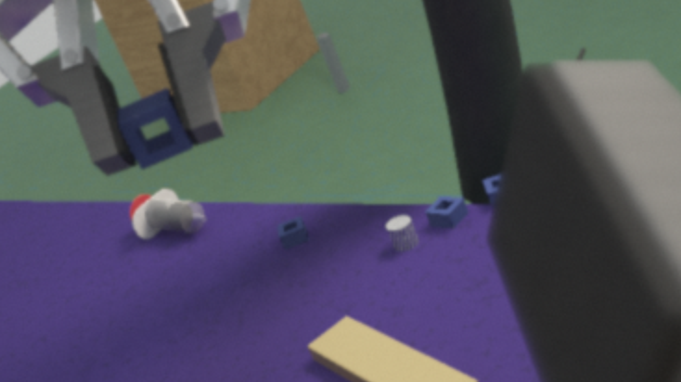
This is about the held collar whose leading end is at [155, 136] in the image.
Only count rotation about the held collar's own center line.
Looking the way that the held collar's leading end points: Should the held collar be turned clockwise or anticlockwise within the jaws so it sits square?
anticlockwise
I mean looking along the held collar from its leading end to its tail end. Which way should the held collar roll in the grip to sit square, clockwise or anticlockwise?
clockwise
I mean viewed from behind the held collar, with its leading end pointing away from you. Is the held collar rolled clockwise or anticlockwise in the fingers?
clockwise
